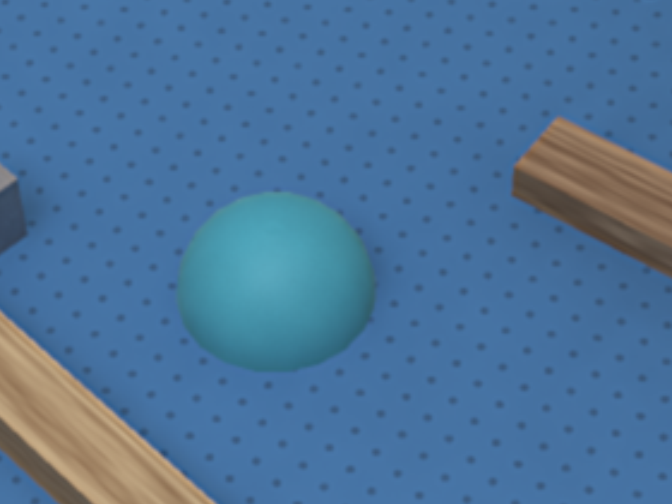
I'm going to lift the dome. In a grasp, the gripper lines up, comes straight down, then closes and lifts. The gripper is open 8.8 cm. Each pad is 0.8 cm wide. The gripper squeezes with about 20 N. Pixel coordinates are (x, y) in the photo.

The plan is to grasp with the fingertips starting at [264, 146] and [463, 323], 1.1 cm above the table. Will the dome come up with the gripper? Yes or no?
No
